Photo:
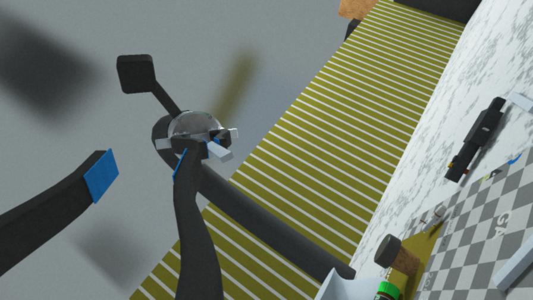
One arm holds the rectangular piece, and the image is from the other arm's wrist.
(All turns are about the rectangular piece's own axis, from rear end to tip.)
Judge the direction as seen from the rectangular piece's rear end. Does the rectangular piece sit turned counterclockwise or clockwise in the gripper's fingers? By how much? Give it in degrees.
19 degrees clockwise
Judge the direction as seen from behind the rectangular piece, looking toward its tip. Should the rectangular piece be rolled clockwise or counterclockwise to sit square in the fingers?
counterclockwise
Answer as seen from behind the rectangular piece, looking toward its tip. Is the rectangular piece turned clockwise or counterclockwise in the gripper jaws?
clockwise
